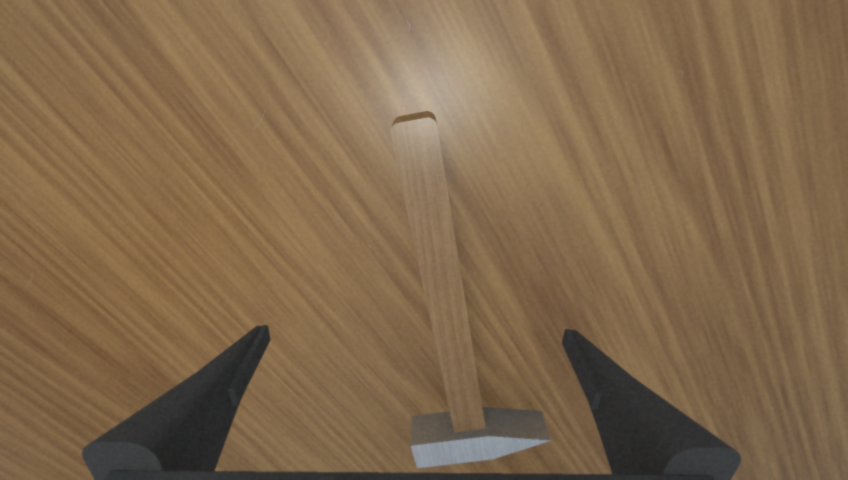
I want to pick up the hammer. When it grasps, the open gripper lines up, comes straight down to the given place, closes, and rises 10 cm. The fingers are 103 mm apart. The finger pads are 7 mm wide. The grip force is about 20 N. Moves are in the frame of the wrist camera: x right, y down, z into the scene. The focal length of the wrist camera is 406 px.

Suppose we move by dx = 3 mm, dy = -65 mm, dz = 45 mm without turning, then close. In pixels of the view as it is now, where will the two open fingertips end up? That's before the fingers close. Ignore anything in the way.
[313, 167] and [536, 171]

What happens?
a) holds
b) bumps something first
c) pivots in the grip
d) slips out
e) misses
c
